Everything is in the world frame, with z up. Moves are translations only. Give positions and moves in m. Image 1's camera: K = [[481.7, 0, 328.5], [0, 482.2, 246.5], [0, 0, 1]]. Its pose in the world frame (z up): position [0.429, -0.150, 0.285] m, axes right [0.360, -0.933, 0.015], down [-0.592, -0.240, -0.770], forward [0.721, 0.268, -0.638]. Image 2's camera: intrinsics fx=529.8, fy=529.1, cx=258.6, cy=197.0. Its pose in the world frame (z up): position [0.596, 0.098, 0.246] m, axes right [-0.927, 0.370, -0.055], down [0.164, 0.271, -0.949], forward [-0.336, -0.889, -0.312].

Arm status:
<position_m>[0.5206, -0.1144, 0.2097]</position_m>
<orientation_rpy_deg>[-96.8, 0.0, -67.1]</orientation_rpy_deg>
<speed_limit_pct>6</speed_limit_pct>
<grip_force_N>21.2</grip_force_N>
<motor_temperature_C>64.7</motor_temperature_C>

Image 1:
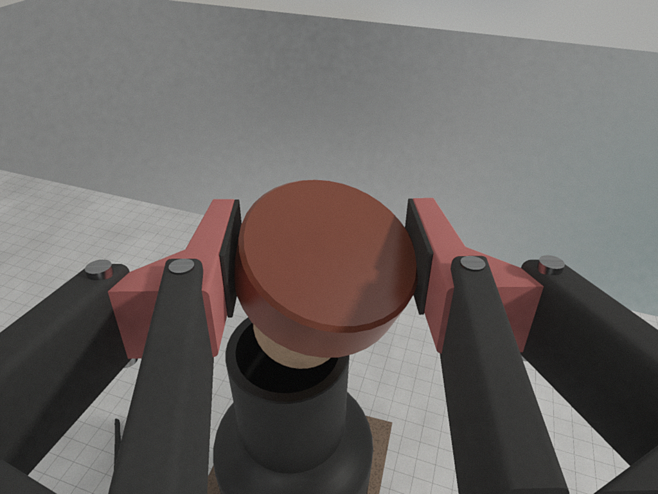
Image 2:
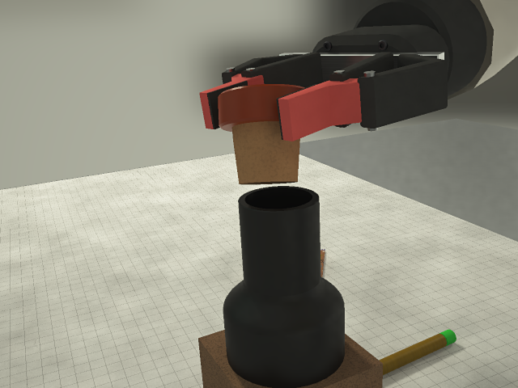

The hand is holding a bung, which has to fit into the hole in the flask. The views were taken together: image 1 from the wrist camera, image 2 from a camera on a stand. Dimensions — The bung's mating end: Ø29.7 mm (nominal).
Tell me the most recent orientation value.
[-96.8, 0.0, -67.1]
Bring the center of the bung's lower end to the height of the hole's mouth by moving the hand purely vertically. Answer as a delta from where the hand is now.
[0.0000, 0.0000, -0.0069]
